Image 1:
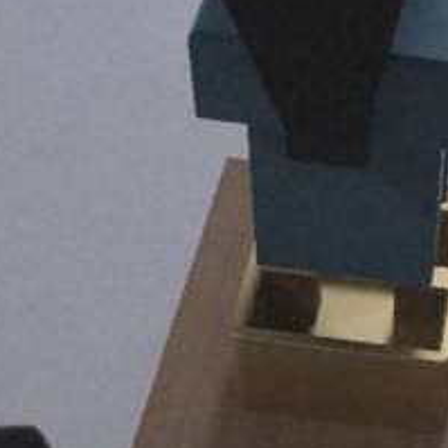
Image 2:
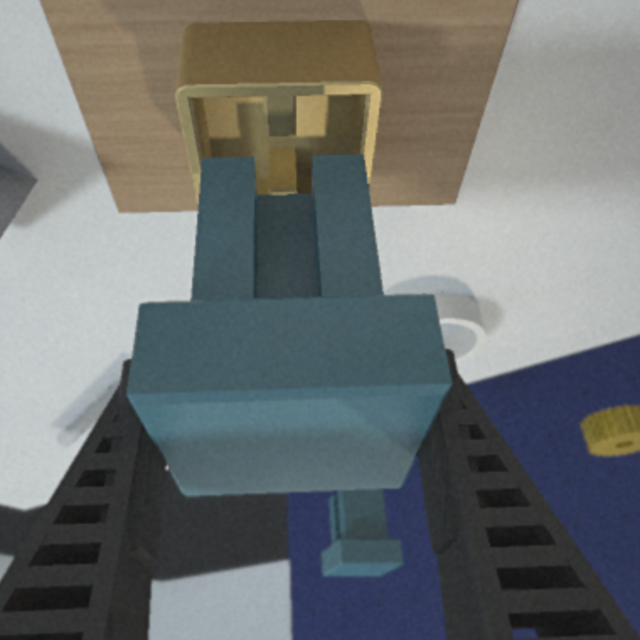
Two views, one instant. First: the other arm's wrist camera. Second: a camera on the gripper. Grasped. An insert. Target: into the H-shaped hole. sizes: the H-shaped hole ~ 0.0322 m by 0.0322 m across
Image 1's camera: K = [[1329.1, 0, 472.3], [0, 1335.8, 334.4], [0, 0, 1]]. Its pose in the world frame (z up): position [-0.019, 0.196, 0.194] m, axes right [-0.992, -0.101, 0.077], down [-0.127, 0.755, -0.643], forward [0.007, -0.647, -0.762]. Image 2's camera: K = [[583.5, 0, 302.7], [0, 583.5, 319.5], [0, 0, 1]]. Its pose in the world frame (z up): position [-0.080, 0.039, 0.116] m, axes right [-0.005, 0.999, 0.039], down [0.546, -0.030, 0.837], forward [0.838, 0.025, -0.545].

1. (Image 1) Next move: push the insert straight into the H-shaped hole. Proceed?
Yes. It's lined up and straight, so guide it straight in.
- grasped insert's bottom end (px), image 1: (357,213)
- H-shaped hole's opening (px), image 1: (357,266)
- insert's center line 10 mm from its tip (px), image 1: (358,169)
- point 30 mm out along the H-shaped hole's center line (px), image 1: (359,136)
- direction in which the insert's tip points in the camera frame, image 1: [-0.08, 0.64, 0.76]
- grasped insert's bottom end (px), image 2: (285,212)
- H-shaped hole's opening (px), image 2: (281,165)
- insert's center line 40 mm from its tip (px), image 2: (290,400)
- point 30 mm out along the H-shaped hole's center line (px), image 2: (285,282)
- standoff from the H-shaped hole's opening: 13.2 mm
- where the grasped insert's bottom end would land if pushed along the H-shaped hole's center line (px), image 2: (283,165)
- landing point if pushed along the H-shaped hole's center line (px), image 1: (356,267)
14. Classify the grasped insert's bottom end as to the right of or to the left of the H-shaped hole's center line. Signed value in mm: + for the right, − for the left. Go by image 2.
0.4
